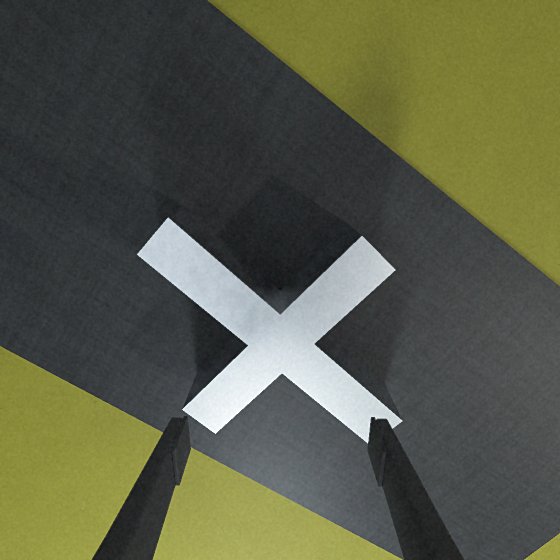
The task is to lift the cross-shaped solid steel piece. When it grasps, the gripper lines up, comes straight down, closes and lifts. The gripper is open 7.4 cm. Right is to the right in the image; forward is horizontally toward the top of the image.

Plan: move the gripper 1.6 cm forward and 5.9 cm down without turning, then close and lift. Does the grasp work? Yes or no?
Yes

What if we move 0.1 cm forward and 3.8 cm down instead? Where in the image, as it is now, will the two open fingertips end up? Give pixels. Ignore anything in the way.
[207, 375] and [351, 376]

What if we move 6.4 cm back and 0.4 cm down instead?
[202, 533] and [355, 533]
